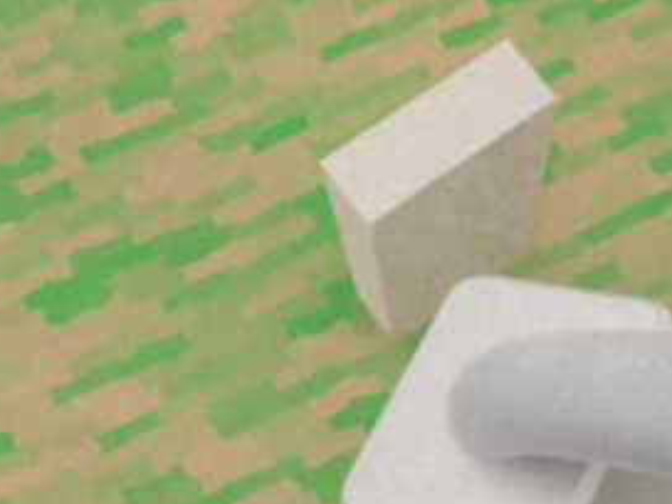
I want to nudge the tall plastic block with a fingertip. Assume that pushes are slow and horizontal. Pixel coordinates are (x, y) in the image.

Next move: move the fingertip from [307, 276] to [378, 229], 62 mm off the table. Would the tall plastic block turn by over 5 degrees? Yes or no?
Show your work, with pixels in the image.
In the image, it goes mostly right.
The center of mass is at [442, 210]. Projected to the push's height, it's at [441, 186].
The push's line passes through the center of mass.
Pushing right, through the center of mass, slides it with almost no turn.
Answer: No
